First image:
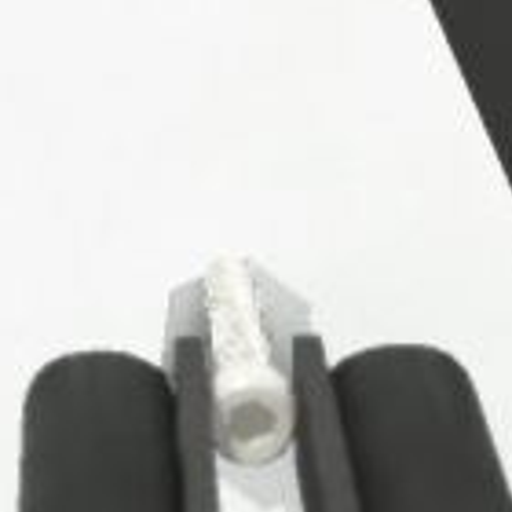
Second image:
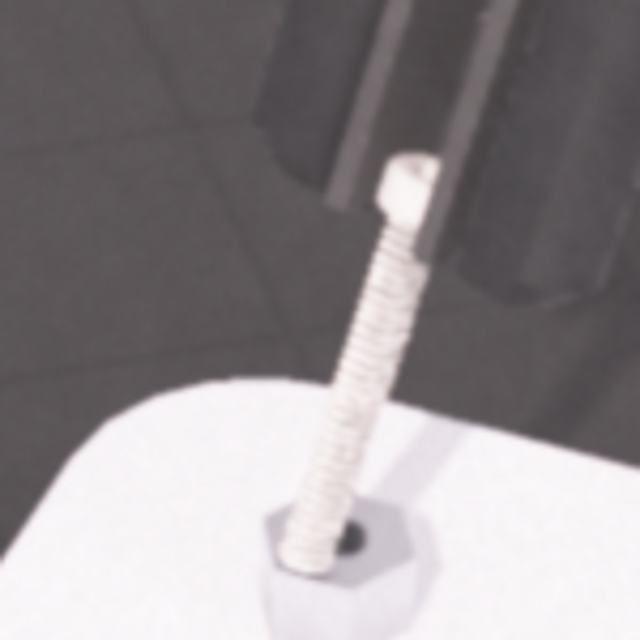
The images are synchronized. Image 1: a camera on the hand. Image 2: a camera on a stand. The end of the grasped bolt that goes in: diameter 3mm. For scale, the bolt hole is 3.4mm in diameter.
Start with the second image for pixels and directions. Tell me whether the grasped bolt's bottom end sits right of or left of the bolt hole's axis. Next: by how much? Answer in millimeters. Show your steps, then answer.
Tip at (303, 560), bolt hole at (338, 537)
Gap along the axis ≈ 0.6 mm
Pushed straight in, it lands at (303, 568)
Its miss has a component of 33.2 px left
Scale that way ≈ 18.18 px/mm
Offset = 33.2 / 18.18 = 1.8 mm
Final answer: Left, 1.8 mm

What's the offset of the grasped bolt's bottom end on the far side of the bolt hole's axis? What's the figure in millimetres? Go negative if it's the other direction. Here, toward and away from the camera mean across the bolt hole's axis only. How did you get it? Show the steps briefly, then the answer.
Tip at (303, 560), bolt hole at (338, 537)
Gap along the axis ≈ 0.6 mm
Pushed straight in, it lands at (303, 568)
Its miss has a component of 32.8 px toward the camera
Scale that way ≈ 11.84 px/mm
Offset = 32.8 / 11.84 = 2.8 mm
Final answer: -2.8

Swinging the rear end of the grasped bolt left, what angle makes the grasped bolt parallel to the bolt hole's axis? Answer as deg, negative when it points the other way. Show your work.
Tip at (303, 560)
20 mm back along its center line: (411, 235)
If it were straight, that would be at (318, 269)
The difference has a component of 91.7 px right
At about 19.01 px/mm, that's 91.7 / 19.01 = 4.8 mm
Its rear end leans asin(4.8 / 20) = 14° that way, so its tip points left
Final answer: +14

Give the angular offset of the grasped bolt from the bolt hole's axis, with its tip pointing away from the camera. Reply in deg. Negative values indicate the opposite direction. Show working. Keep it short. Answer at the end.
If it were straight, the grasped bolt would be seen about 49° from end-on
It's seen about 65° from end-on
Its rear end leans 65 - 49 = 16° away from the camera, so its tip points toward the camera
Final answer: -16

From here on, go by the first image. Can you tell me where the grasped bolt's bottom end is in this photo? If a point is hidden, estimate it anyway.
(230, 277)

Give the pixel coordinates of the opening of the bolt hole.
(238, 336)

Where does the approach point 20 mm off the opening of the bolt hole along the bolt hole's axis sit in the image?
(262, 324)

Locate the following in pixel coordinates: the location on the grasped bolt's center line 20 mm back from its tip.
(247, 398)

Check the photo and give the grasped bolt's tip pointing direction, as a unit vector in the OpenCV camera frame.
[-0.02, -0.16, 0.99]

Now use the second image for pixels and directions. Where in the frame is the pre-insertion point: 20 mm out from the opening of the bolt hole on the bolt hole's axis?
(354, 248)

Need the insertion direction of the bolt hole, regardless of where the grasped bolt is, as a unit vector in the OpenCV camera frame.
[-0.03, 0.75, 0.66]

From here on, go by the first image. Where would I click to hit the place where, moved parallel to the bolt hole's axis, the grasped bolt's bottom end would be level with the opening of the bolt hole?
(229, 277)

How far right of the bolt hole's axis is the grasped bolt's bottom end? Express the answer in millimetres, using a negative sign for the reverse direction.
-0.5
